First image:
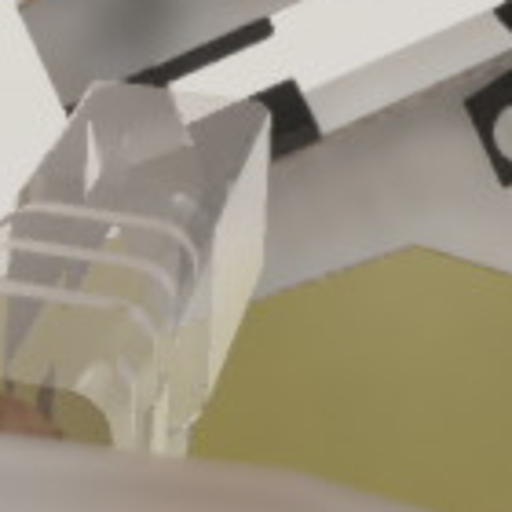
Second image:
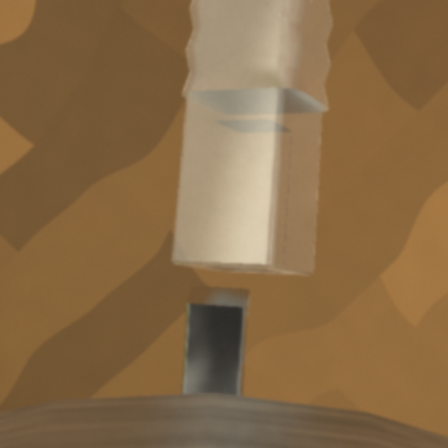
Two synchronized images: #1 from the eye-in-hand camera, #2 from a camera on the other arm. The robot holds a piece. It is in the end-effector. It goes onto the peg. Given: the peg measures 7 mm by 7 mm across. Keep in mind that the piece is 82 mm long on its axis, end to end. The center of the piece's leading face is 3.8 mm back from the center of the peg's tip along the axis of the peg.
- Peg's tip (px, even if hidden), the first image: (162, 205)
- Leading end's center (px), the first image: (176, 175)
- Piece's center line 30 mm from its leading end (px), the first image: (67, 379)
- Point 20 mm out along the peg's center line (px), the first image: (190, 302)
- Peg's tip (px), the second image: (218, 296)
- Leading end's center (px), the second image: (244, 269)
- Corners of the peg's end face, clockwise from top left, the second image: (192, 285), (250, 289), (246, 307), (185, 303)
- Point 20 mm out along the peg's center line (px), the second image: (228, 126)
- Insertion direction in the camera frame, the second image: [-0.06, 1.00, 0.07]
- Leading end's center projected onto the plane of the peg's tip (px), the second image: (242, 302)
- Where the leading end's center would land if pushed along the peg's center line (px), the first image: (171, 159)
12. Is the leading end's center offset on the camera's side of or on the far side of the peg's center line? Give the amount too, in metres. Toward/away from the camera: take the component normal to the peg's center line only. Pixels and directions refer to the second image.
Camera's side, 0.002 m
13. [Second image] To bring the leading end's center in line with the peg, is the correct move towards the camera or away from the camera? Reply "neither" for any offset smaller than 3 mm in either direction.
neither
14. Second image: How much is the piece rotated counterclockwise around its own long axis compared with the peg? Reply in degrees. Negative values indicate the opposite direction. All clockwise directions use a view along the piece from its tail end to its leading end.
-23
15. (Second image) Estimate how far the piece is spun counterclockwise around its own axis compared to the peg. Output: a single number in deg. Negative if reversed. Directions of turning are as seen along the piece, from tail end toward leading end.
-23
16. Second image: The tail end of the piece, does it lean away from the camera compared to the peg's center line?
Yes
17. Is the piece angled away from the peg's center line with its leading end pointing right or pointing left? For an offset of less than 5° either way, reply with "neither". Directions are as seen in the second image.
neither
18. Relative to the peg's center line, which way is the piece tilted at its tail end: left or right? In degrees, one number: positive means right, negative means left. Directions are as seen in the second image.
+1
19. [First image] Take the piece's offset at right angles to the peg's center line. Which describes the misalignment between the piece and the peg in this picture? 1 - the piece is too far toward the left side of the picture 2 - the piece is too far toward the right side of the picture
2
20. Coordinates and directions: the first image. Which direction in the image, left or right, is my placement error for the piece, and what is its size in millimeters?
Right, 2 mm
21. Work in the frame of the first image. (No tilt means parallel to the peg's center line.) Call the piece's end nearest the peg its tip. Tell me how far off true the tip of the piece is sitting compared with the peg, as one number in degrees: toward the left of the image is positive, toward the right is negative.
-19°
